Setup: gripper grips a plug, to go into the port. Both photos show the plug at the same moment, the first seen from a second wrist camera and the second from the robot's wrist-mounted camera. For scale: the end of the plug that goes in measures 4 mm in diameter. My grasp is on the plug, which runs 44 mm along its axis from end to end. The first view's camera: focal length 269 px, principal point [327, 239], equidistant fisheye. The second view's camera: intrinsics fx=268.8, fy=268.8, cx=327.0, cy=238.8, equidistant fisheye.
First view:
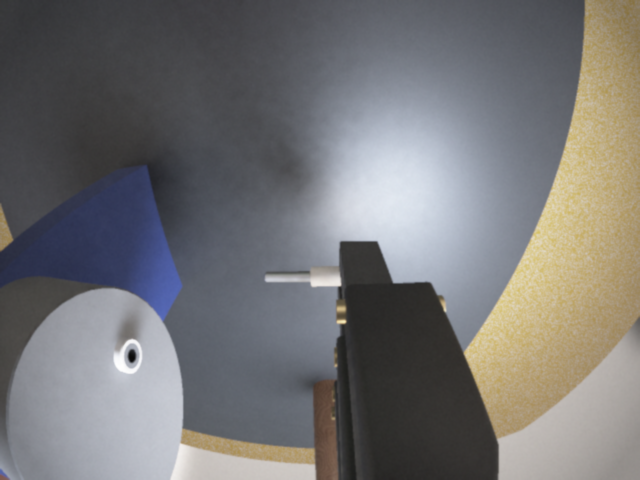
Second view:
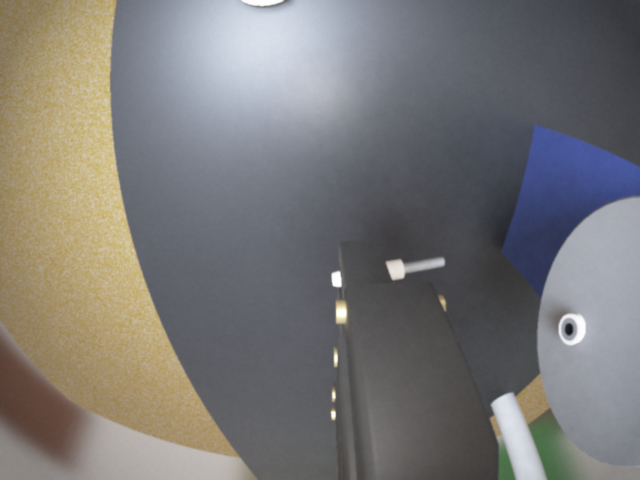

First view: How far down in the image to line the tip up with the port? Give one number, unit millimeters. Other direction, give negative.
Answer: 31
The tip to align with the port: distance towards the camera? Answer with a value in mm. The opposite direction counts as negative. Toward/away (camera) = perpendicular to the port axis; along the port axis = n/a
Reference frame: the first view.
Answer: 29
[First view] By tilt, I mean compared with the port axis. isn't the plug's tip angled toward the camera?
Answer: no
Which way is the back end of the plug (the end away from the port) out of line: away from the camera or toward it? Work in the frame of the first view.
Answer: Toward it
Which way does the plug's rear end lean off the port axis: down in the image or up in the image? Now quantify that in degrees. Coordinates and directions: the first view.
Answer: 0°
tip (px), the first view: [265, 276]
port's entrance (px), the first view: [132, 356]
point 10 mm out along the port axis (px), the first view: [156, 361]
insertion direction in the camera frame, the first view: [-1.00, 0.00, -0.02]
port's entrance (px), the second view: [569, 329]
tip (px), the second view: [443, 261]
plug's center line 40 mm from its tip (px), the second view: [342, 278]
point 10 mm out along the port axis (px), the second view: [552, 334]
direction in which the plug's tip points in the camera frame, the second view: [0.99, -0.14, 0.05]
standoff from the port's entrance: 37 mm
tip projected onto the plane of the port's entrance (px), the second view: [513, 257]
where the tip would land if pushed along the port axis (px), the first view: [180, 274]
